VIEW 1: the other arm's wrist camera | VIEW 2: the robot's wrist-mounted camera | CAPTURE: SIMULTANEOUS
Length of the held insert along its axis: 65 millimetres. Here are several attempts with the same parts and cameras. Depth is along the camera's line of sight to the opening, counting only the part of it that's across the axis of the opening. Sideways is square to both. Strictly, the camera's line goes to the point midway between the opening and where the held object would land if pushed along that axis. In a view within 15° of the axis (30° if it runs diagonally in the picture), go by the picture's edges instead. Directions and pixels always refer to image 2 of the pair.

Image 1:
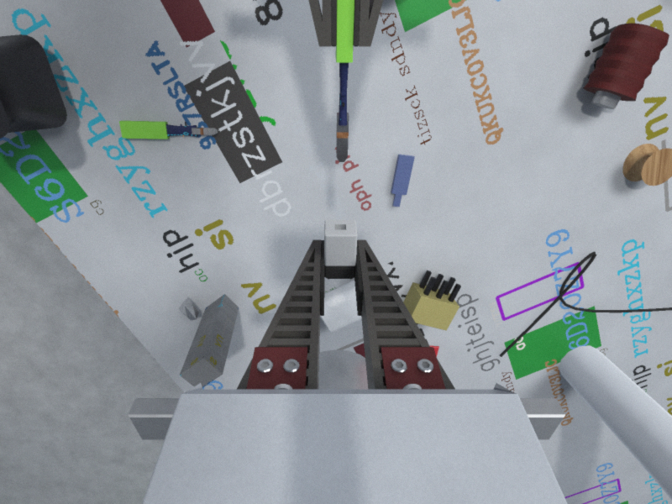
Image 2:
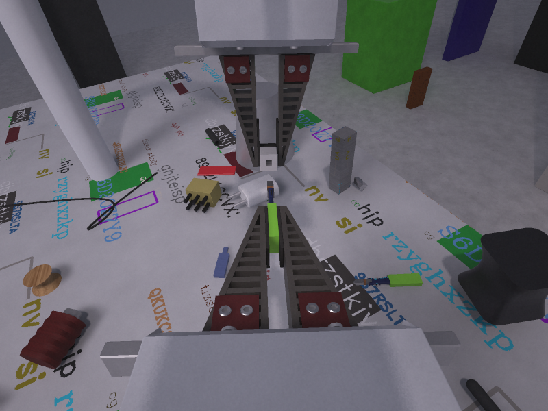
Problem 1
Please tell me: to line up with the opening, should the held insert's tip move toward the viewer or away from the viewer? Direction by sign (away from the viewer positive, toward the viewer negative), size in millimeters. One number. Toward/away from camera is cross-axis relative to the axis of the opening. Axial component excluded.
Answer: 0.0

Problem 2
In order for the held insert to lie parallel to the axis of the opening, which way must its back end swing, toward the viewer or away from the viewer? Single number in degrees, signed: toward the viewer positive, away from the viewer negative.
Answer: 0.0
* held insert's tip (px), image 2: (270, 181)
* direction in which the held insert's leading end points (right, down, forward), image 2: [-0.03, -0.57, 0.82]

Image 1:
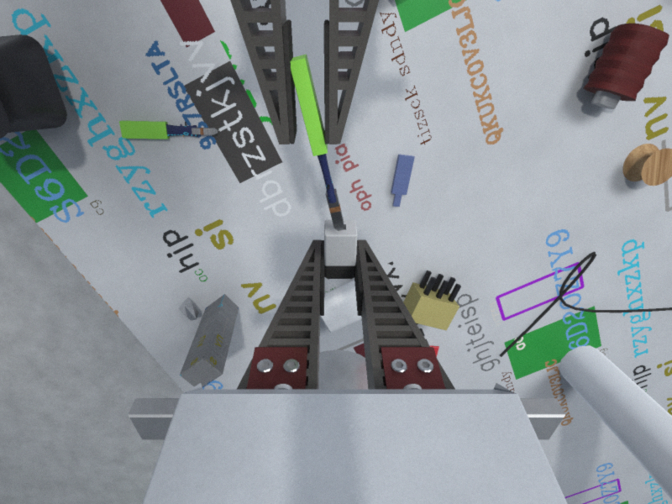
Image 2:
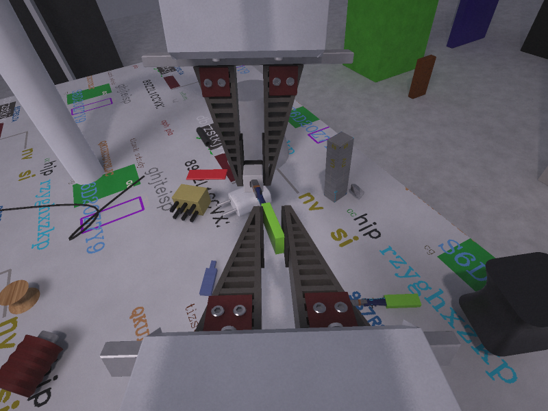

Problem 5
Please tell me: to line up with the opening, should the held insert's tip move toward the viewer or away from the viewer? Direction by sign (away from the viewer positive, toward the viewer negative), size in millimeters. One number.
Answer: 3.4
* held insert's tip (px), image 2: (253, 180)
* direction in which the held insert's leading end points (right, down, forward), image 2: [-0.25, -0.59, 0.77]

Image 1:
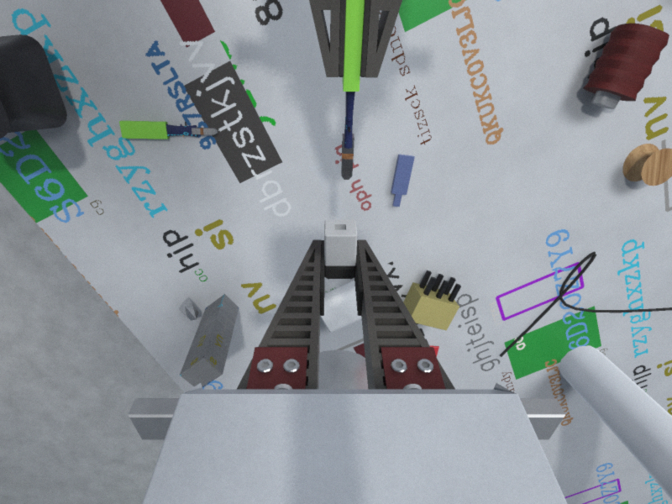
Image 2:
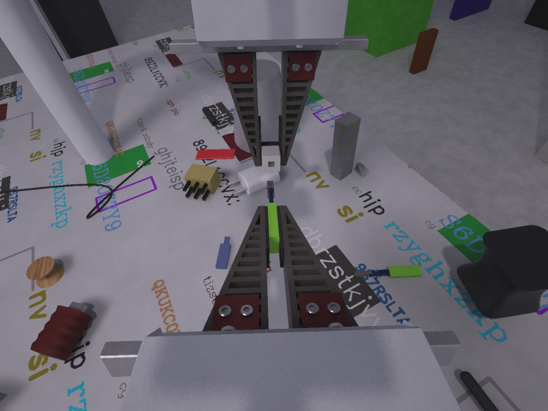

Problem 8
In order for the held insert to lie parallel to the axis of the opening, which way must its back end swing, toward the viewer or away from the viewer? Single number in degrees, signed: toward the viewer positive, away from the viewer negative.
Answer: -6.3
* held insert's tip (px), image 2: (270, 181)
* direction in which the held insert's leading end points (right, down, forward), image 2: [-0.03, -0.57, 0.82]

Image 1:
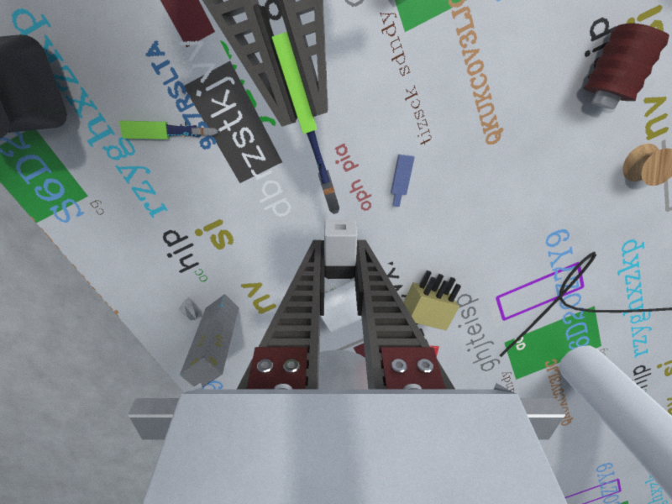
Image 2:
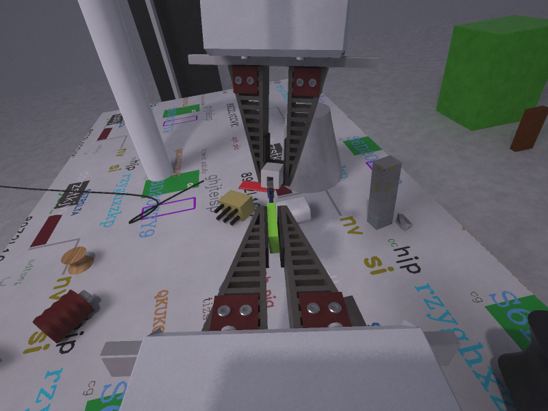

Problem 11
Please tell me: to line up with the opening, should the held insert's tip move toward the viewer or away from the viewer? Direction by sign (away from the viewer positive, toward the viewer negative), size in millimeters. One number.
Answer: 3.2
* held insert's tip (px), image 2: (270, 181)
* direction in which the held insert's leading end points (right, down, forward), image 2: [-0.03, -0.57, 0.82]

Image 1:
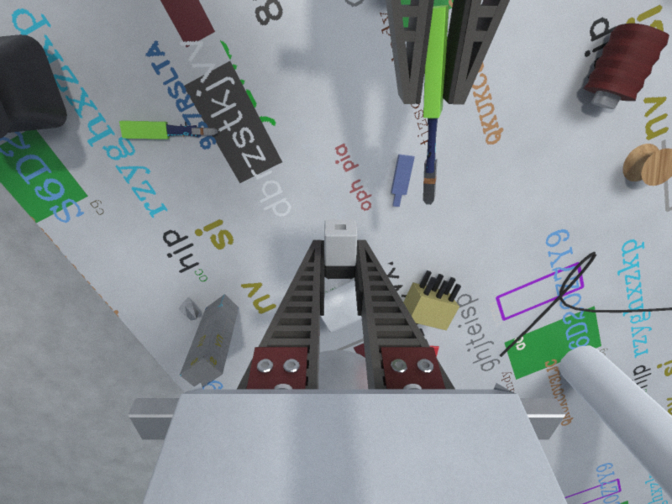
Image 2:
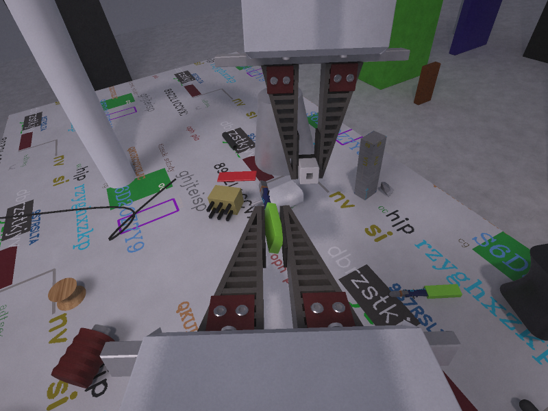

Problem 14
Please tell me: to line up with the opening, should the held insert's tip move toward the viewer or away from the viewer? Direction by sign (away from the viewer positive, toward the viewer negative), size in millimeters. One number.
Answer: 9.2
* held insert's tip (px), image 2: (262, 181)
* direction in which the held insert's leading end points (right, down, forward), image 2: [-0.13, -0.57, 0.81]
